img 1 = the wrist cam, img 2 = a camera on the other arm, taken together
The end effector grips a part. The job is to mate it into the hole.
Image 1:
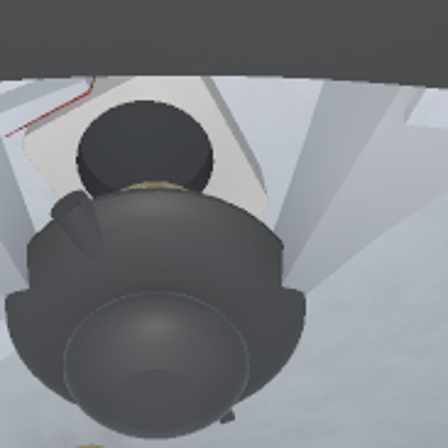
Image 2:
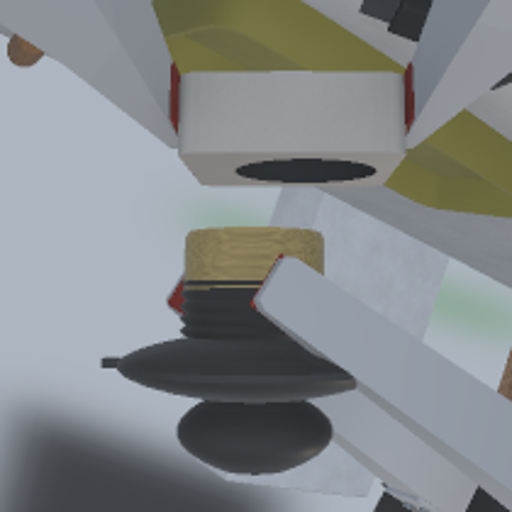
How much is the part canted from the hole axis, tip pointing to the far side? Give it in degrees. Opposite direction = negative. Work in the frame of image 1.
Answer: 0

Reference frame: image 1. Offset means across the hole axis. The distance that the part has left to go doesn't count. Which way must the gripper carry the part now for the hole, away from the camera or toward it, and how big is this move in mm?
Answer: Toward the camera, 11.3 mm.

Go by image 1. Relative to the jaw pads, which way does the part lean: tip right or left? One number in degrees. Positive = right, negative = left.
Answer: 0

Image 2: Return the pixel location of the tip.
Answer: [254, 233]

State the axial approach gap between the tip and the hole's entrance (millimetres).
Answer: 13.7 mm

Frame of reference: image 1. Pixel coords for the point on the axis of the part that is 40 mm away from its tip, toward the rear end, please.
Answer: [156, 362]

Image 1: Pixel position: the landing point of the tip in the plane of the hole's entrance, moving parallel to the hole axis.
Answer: [154, 204]

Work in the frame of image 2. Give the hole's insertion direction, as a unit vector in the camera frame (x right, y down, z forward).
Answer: [0.00, -1.00, 0.07]

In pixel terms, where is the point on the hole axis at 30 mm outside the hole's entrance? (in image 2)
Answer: [306, 310]

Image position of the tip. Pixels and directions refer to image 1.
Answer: [154, 236]

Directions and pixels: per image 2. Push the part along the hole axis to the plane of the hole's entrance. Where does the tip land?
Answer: [255, 169]

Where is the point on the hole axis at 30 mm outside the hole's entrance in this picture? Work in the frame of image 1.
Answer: [144, 236]

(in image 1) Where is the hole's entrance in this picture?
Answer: [144, 162]

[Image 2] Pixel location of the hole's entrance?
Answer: [306, 171]

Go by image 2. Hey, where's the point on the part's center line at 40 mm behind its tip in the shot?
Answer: [254, 422]
